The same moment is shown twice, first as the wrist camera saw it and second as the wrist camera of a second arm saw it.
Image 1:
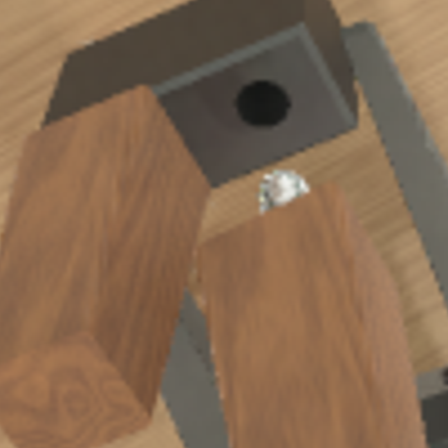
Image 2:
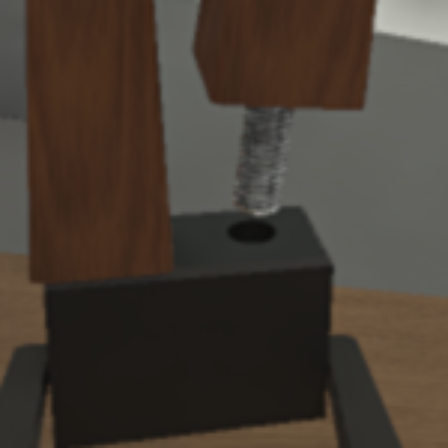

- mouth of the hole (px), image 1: (263, 104)
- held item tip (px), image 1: (282, 190)
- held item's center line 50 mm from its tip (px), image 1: (320, 390)
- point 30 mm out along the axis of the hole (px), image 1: (257, 199)
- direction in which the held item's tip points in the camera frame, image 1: [-0.23, -0.46, 0.86]
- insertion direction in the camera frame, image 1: [-0.11, -0.45, 0.88]
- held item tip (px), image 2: (255, 203)
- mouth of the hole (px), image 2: (251, 231)
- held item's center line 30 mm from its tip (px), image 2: (280, 32)
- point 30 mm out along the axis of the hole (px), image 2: (254, 73)
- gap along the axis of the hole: 10.9 mm
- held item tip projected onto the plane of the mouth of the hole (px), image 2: (254, 261)
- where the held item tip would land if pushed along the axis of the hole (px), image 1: (283, 157)
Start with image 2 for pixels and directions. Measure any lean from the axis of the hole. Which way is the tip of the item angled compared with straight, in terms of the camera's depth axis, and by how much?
Away from the camera, 3°
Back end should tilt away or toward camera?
away
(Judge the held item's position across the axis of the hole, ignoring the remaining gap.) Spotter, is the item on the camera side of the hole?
Yes
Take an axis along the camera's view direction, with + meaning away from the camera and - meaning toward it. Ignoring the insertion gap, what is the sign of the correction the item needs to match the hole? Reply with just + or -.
+
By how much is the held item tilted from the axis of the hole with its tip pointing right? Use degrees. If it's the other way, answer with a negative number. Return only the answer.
-6
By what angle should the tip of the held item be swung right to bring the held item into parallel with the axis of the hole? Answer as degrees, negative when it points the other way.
6
